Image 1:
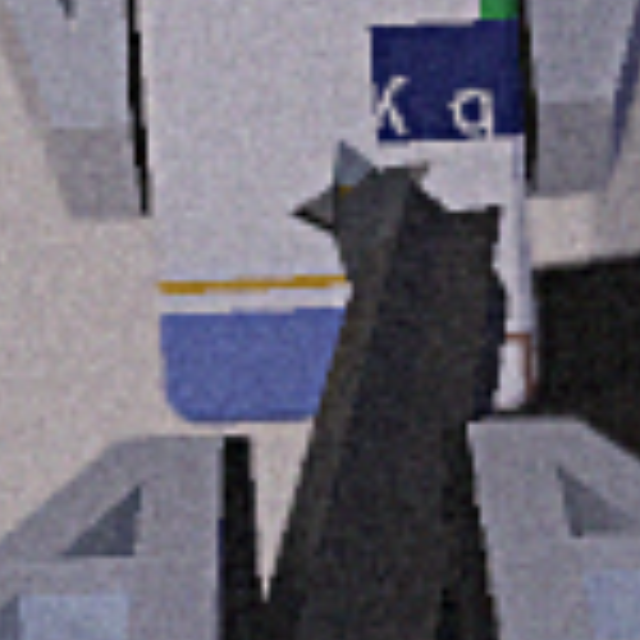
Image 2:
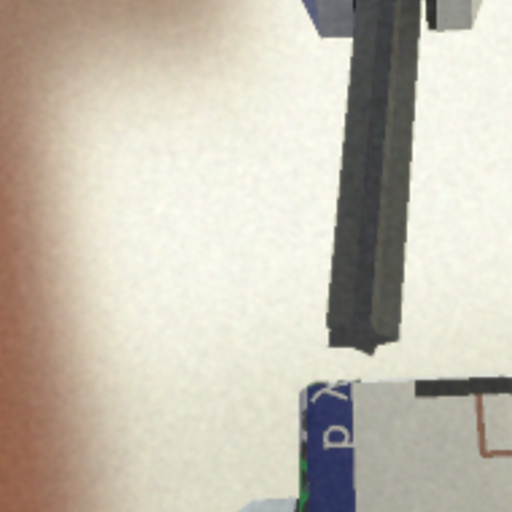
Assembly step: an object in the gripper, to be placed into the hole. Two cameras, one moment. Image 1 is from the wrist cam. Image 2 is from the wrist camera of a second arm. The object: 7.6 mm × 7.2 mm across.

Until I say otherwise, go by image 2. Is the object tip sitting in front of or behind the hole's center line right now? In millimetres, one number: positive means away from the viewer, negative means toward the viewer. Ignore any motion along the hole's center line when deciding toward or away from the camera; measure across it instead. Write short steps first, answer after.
Image 2: tip at [359, 338], hole at [398, 454]
Image 1: tip at [441, 253], hole at [368, 210]
Let g be the gap along the axis, d the offset away from image 2's camera, and s the offset to the right in image 2
s ≈ -3.3 mm
In image 2 it looks 11.4 mm out along the axis: 0.91 g - 0.41 d = 11.4
In image 1 it looks 2.4 mm out along the axis: 0.27 g + 0.96 d - 0.01 s = 2.4
Solving: g = 12.1 mm, d = -0.9 mm
So: -0.9
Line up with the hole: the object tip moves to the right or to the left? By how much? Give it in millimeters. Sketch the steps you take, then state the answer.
Tip at [359, 338], hole at [398, 454]
Gap along the axis ≈ 12.1 mm
Pushed straight in, it lands at [362, 451]
Its miss has a component of 35.1 px to the left
Scale that way ≈ 10.54 px/mm
Offset = 35.1 / 10.54 = 3.3 mm
So: 3.3 mm right
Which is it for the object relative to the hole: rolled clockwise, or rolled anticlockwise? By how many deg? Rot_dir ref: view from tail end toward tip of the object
1° anticlockwise
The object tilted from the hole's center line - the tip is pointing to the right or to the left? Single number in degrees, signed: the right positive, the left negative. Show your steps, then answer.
Tip at [359, 338]
30 mm back along its center line: [379, 94]
If it were straight, that would be at [351, 95]
The difference has a component of 28.1 px to the right
At about 9.18 px/mm, that's 28.1 / 9.18 = 3.1 mm
Its tail end leans asin(3.1 / 30) = 6° that way, so its tip points to the left
So: -6
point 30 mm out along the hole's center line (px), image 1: [386, 390]
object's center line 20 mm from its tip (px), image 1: [414, 379]
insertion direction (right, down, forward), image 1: [0.07, -0.13, 0.99]
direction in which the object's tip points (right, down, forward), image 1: [0.17, -0.13, 0.98]
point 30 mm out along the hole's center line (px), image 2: [385, 191]
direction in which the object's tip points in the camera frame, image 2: [-0.09, 0.84, -0.54]
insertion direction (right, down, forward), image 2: [0.01, 0.83, -0.55]
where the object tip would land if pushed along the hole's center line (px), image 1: [430, 188]
